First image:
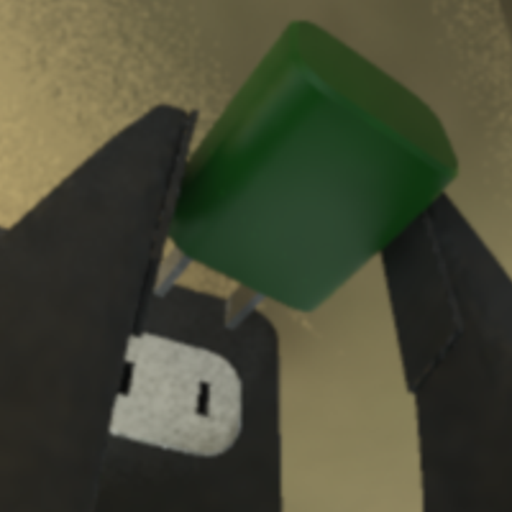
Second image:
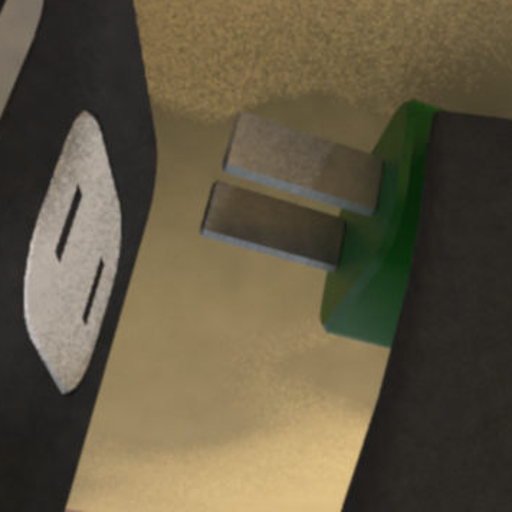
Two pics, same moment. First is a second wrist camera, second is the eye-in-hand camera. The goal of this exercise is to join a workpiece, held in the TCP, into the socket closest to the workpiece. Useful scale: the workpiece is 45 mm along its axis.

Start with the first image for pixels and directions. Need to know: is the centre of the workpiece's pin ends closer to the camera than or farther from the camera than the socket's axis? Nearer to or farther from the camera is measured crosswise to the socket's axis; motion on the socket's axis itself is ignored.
Farther
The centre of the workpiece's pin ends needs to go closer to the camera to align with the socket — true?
Yes
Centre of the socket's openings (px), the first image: [165, 388]
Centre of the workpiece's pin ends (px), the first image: [195, 298]
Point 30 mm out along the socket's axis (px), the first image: [226, 260]
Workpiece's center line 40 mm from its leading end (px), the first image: [353, 120]
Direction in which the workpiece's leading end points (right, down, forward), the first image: [-0.59, 0.66, 0.45]
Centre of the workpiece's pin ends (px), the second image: [216, 175]
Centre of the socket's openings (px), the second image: [82, 259]
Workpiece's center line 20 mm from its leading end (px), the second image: [402, 231]
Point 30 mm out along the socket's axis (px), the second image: [409, 306]
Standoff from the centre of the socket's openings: 9.6 mm
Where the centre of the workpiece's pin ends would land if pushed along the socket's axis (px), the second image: [117, 159]
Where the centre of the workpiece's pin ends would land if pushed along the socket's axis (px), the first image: [179, 334]
